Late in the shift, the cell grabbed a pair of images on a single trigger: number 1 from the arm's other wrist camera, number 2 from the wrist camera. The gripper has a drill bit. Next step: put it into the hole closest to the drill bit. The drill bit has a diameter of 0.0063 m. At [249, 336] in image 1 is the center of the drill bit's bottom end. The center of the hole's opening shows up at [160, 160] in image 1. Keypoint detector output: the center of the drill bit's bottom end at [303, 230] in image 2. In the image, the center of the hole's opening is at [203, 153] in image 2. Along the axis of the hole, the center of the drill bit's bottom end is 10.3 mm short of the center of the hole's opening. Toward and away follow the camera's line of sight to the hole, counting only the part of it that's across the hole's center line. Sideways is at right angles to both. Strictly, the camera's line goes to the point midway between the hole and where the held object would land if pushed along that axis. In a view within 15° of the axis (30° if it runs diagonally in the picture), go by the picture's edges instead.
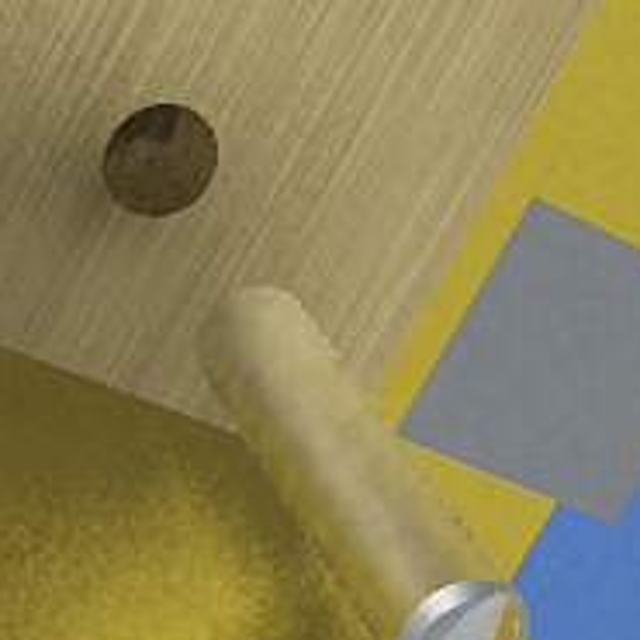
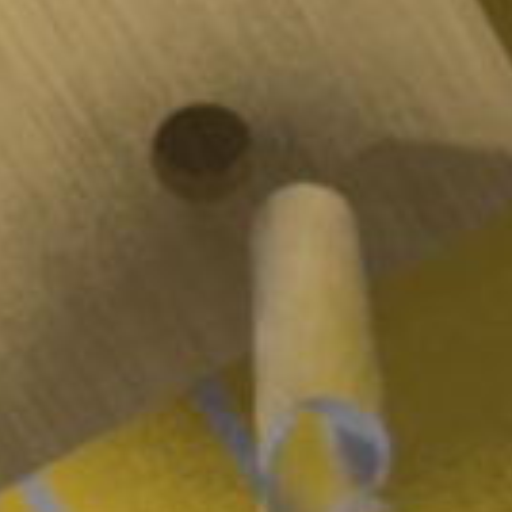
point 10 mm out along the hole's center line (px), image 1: [228, 233]
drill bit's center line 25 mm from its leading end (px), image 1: [419, 580]
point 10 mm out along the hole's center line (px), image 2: [206, 199]
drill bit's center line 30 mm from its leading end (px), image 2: [324, 454]
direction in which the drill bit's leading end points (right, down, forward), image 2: [-0.03, -0.37, 0.93]
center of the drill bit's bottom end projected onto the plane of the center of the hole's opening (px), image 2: [293, 182]
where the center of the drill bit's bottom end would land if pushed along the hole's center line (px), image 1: [181, 257]
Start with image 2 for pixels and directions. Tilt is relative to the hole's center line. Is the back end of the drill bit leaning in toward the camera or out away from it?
away
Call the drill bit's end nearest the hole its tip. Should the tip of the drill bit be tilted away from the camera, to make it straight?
Yes
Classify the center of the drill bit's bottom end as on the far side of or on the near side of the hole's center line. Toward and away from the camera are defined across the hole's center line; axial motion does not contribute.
far side
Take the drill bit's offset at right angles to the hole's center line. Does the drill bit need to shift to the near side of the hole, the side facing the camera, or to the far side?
near
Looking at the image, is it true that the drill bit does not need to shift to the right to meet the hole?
Yes
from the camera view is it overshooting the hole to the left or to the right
to the right
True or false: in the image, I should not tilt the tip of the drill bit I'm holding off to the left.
False
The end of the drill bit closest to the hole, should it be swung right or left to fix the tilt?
It should be swung left.
